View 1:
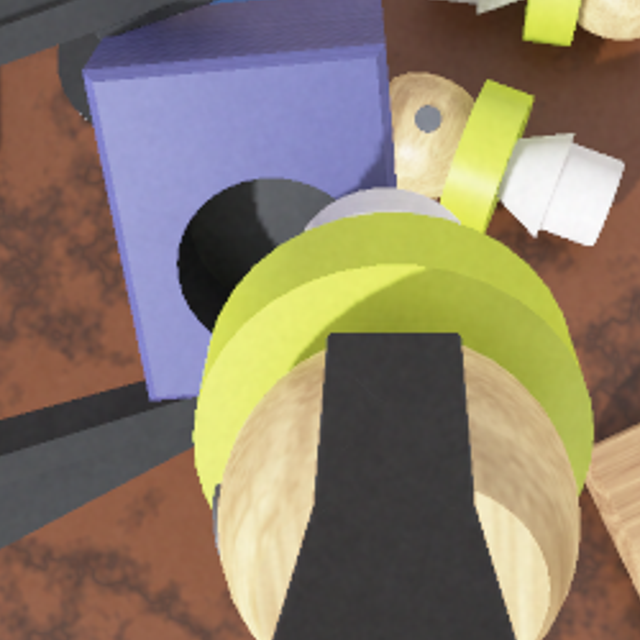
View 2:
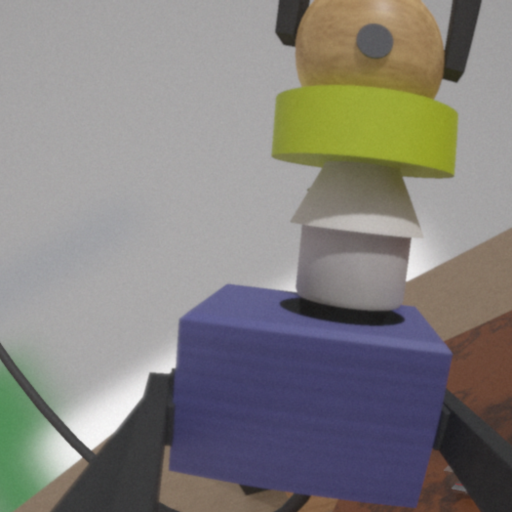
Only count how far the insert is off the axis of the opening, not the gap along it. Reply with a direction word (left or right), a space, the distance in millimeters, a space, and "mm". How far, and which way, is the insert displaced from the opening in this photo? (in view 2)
right 1 mm
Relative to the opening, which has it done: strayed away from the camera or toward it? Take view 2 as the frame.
away
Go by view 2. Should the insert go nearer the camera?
Yes
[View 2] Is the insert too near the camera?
No
